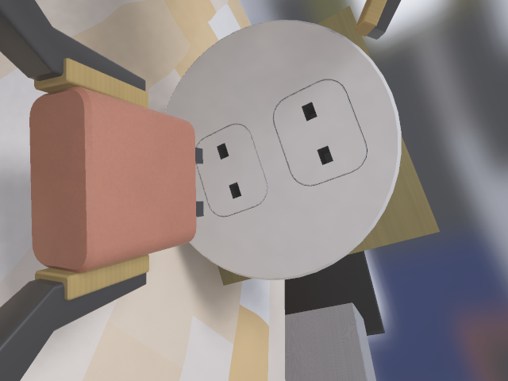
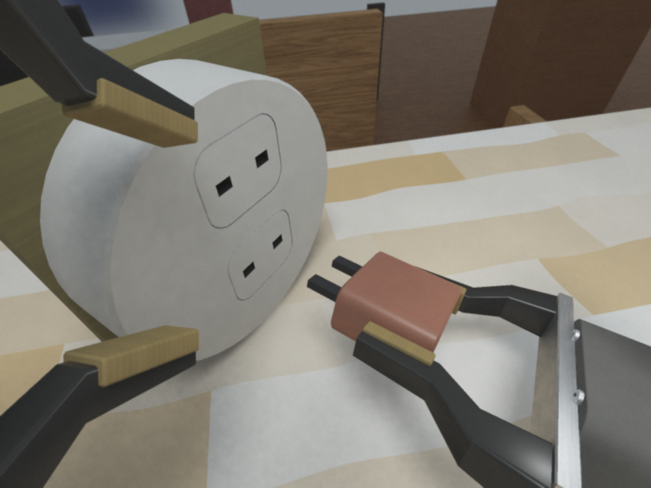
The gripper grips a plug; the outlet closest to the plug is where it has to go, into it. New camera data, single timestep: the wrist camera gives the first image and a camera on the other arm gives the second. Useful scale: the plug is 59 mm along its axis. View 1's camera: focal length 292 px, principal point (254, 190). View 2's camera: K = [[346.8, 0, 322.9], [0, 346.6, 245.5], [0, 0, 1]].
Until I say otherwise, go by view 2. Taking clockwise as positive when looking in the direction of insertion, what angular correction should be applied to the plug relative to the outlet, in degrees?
-19°

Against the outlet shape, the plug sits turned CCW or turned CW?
CW

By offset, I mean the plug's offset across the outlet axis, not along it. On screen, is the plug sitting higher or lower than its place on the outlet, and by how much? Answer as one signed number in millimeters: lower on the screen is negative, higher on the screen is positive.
+6 mm

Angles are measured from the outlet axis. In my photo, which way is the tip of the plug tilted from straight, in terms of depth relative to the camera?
Toward the camera

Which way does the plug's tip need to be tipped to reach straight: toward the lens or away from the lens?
Away from the lens, by 2°.

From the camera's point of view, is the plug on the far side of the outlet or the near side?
The far side
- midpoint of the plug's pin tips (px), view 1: (200, 182)
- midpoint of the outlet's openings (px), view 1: (228, 170)
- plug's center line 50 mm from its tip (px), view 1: (90, 181)
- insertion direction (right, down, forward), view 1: [0.40, -0.01, 0.92]
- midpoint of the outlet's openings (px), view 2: (263, 255)
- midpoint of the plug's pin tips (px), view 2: (323, 269)
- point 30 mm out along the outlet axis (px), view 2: (313, 279)
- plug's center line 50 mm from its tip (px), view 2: (423, 320)
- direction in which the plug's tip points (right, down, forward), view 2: [-0.84, -0.40, 0.37]
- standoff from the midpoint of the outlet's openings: 3.1 cm
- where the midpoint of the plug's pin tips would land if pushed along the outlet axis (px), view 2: (272, 246)
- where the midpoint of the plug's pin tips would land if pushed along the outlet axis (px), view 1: (233, 183)
